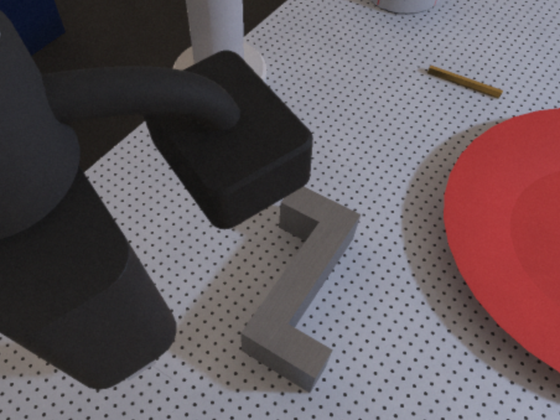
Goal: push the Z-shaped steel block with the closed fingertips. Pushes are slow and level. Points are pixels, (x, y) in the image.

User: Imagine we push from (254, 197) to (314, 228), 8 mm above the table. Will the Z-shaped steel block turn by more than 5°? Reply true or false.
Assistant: true
